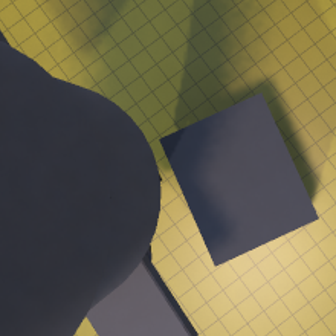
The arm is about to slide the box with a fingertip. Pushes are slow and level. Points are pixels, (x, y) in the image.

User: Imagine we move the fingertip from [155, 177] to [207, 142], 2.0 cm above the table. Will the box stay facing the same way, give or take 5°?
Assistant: No.
